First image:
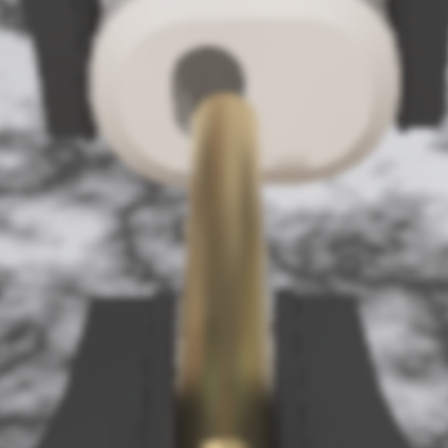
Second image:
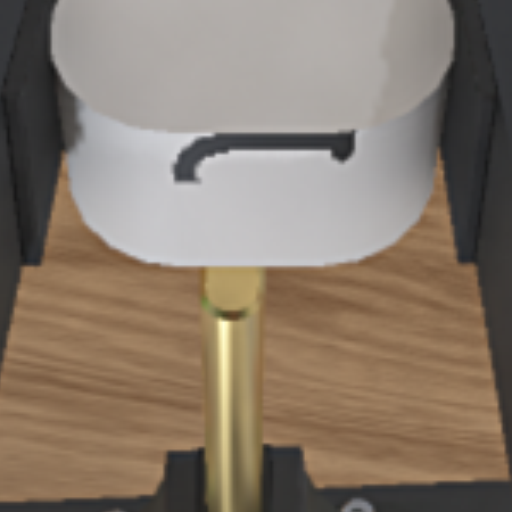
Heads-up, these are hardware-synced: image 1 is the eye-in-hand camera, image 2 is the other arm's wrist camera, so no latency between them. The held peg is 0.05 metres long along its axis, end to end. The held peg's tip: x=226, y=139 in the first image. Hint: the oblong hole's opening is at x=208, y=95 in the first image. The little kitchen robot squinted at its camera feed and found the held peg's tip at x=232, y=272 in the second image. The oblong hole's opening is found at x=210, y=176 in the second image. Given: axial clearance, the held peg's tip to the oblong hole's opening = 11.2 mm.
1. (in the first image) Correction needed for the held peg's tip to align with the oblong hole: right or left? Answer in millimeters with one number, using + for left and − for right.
1
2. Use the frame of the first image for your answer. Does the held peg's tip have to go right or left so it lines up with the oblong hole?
Left
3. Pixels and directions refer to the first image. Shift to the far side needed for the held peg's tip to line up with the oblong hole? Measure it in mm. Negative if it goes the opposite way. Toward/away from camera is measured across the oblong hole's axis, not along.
1
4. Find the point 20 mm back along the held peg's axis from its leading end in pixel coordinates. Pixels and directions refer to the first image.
x=225, y=252
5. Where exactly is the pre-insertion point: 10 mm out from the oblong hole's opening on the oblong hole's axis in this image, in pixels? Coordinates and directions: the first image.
x=207, y=140
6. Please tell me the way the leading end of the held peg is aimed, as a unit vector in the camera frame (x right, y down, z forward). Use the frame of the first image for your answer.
[-0.07, -0.41, 0.91]
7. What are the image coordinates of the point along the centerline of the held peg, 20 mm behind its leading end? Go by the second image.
x=233, y=403
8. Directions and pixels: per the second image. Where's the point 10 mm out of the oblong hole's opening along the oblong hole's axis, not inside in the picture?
x=212, y=256
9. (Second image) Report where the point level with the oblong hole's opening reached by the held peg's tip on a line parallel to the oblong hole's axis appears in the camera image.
x=231, y=182
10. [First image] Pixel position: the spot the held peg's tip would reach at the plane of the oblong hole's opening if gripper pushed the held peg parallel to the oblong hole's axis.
x=226, y=88
